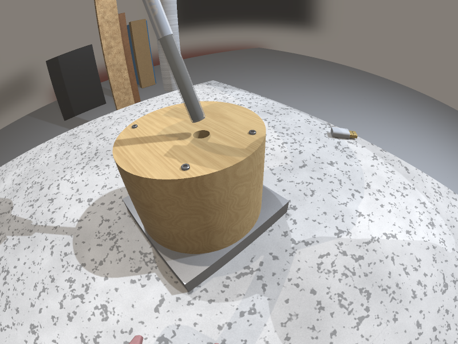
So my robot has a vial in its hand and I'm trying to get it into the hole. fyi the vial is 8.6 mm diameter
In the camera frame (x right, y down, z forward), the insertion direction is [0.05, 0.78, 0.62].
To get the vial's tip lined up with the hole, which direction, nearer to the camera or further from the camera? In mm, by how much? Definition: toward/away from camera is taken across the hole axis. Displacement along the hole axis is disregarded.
Nearer, 1 mm

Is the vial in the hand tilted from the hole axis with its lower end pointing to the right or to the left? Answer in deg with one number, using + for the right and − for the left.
15

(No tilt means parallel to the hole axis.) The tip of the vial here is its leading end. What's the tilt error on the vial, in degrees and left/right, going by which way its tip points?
15° right

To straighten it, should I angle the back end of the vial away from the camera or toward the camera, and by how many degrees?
Toward the camera, 11 degrees

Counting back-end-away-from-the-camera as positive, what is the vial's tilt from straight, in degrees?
11 degrees

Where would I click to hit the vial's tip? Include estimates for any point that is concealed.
(198, 119)

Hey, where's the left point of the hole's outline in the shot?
(192, 135)

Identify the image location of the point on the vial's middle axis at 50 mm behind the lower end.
(165, 37)

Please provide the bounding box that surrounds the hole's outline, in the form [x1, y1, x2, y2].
[192, 130, 209, 138]

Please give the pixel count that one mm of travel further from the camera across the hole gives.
0.8

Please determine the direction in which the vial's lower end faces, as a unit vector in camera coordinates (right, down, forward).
[0.32, 0.82, 0.48]

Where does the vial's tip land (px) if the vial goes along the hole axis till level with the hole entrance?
(200, 133)
